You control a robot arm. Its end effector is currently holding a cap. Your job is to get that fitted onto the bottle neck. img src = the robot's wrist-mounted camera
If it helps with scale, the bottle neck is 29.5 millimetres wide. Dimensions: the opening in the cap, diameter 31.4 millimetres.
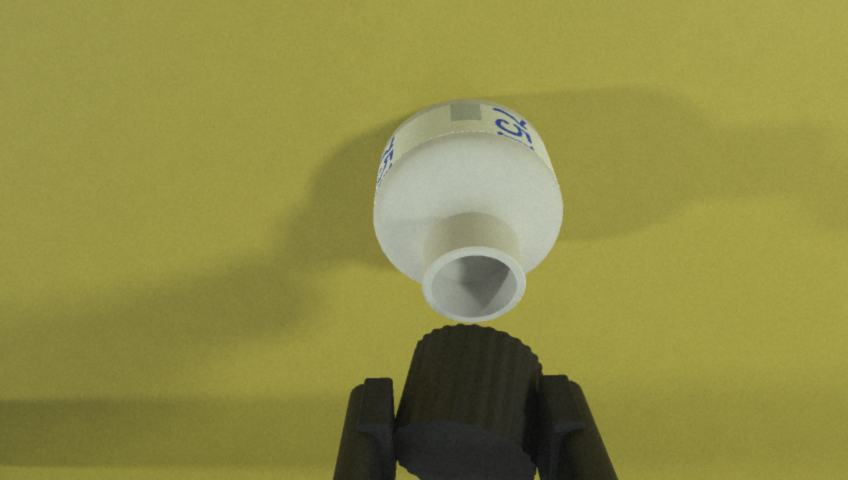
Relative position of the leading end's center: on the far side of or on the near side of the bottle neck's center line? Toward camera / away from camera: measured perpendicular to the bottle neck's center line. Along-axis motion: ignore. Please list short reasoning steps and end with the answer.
Leading end at (477, 366), bottle neck at (474, 287)
Gap along the axis ≈ 16.3 mm
Pushed straight on, it lands at (473, 322)
Its miss has a component of 34.3 px to the far side
Scale that way ≈ 2.43 px/mm
Offset = 34.3 / 2.43 = 14.1 mm
Final answer: Far side
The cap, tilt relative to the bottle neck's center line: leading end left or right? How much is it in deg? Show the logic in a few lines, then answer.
Leading end at (477, 366)
20 mm back along its center line: (465, 432)
If it were straight, that would be at (482, 431)
The difference has a component of 17.5 px left
At about 4.04 px/mm, that's 17.5 / 4.04 = 4.3 mm
Its tail end leans asin(4.3 / 20) = 12° that way, so its leading end points right
Final answer: 12° right
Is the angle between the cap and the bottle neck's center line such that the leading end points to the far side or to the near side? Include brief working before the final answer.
If it were straight, the cap would be seen about 52° from end-on
It's seen about 55° from end-on
Its tail end leans 55 - 52 = 3° to the far side, so its leading end points to the near side
Final answer: Near side
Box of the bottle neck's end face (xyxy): [424, 249, 524, 322]
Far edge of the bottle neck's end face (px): (477, 322)
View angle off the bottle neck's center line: 44°
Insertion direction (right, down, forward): [0.01, -0.62, 0.78]
